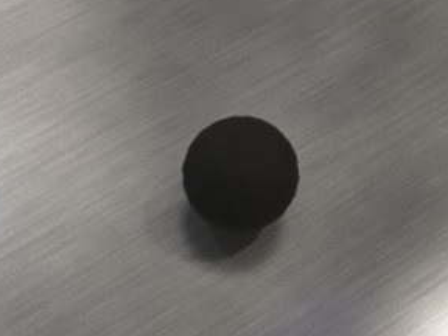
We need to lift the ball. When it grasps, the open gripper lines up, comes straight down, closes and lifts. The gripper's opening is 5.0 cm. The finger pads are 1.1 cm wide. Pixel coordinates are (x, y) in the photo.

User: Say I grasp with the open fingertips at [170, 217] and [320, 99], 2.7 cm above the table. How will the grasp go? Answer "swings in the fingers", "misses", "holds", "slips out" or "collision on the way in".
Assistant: slips out
